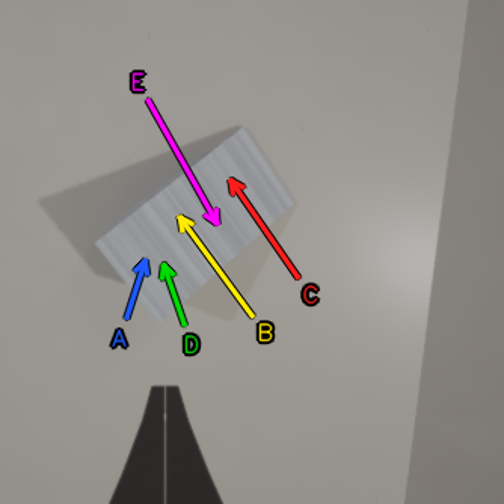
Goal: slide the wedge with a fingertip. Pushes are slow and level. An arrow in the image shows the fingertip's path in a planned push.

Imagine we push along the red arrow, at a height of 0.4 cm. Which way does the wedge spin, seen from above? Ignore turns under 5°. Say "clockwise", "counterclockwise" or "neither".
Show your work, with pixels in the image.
The push goes from [298, 277] to [231, 180].
In the image, it goes mostly up.
The center of mass is at [180, 233].
The push's line passes right of the center of mass.
Pushing up, right of the center of mass, turns it counterclockwise.
Answer: counterclockwise
